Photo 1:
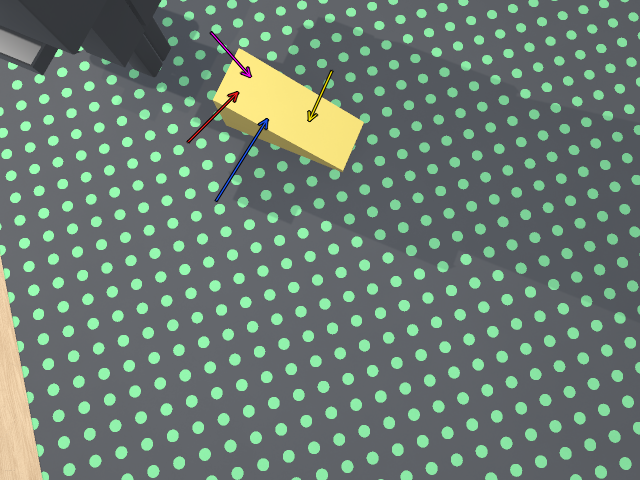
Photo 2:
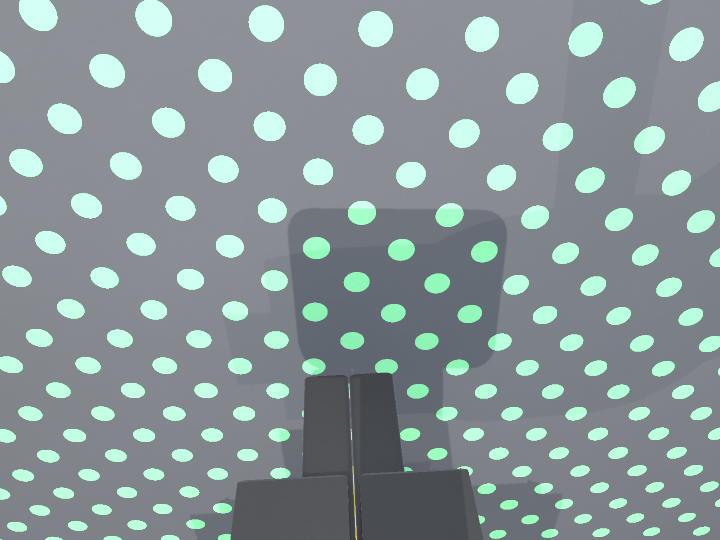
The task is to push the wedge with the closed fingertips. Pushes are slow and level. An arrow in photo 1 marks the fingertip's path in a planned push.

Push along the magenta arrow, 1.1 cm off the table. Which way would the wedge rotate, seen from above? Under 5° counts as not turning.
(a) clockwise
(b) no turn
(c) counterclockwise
b
